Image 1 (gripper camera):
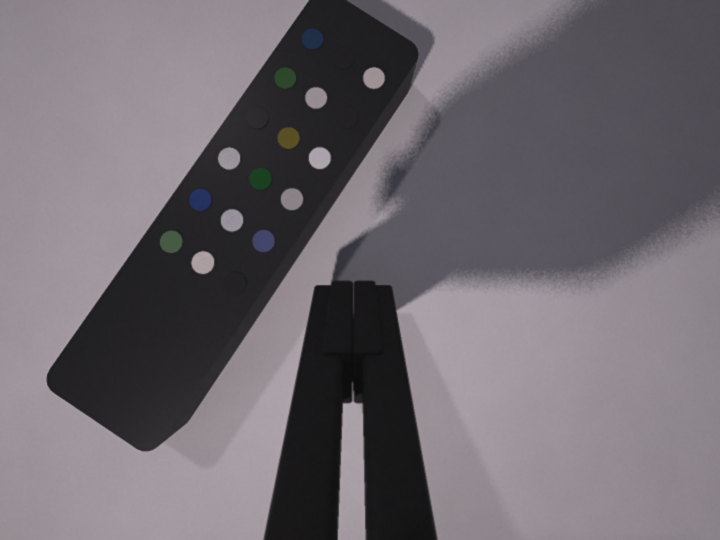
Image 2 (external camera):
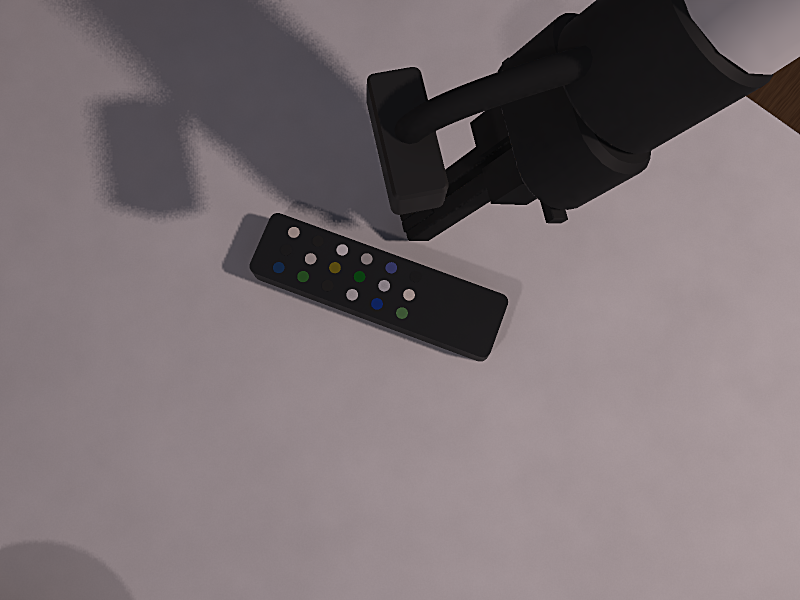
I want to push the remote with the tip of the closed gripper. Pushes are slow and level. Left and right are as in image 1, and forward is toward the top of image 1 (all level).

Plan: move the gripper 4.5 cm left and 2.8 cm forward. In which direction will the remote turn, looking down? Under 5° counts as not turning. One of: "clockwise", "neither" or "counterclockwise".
clockwise
